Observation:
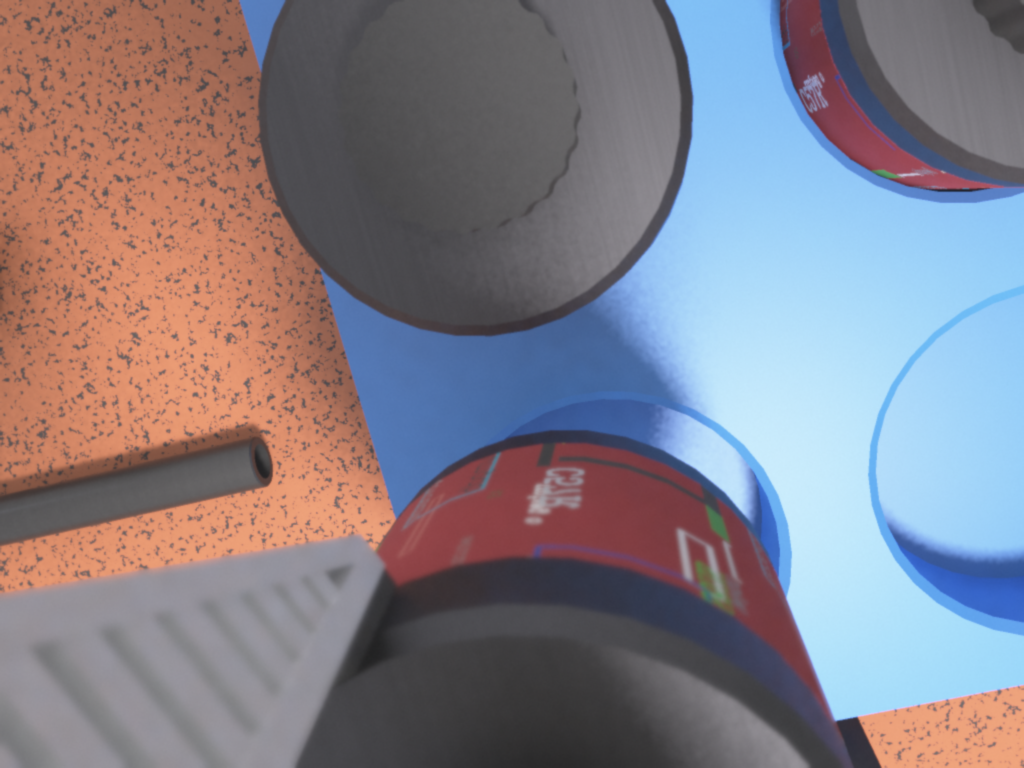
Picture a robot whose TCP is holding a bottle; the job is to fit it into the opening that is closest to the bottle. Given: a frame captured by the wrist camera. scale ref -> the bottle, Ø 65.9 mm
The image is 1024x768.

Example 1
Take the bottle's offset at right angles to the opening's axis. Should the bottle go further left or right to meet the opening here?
right

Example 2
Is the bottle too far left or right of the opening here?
left

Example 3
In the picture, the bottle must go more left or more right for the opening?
More right

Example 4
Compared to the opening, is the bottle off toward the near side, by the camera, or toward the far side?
Toward the near side, 5.7 mm.

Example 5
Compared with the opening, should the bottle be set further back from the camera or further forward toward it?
Further back
